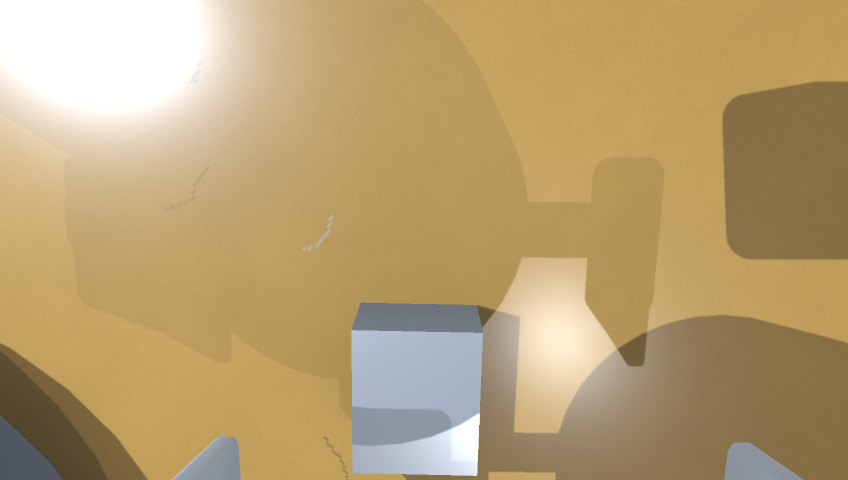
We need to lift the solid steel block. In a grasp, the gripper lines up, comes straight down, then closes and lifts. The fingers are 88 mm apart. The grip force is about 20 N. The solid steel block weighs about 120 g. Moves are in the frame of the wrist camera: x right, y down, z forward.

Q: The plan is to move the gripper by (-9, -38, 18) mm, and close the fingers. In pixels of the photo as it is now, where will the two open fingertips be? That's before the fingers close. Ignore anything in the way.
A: (220, 264) and (639, 267)

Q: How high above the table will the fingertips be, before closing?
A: 11 mm

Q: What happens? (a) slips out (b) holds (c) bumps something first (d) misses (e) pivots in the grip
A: d
